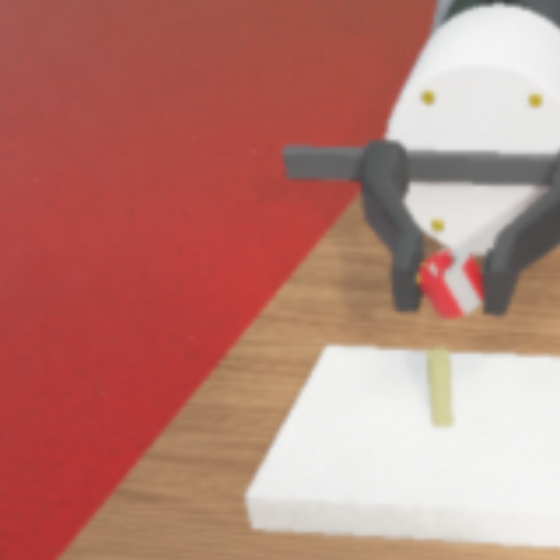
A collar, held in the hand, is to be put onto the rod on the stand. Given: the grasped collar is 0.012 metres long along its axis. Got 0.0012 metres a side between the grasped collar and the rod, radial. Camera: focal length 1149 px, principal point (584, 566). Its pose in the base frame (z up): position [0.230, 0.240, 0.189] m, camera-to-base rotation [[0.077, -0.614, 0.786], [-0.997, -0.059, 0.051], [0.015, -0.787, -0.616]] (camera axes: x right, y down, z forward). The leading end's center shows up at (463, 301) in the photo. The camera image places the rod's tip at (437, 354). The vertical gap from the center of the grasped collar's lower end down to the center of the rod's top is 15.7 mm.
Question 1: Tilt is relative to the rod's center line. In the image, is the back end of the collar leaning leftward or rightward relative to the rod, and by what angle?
Leftward, 25°
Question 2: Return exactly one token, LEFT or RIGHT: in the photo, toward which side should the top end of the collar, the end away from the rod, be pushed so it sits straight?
RIGHT
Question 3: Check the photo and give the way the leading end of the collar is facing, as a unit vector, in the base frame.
[0.12, -0.41, -0.90]
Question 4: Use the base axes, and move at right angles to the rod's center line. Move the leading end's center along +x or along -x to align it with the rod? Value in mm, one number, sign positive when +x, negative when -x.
-2.2
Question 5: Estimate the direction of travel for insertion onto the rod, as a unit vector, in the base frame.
[0.00, 0.00, -1.00]
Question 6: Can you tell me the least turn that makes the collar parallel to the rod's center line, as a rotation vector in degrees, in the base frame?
[24, 7, 0]
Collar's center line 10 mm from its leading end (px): (446, 271)
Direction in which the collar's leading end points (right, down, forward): [0.41, 0.66, 0.63]
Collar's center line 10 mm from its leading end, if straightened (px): (461, 266)
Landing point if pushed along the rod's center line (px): (466, 352)
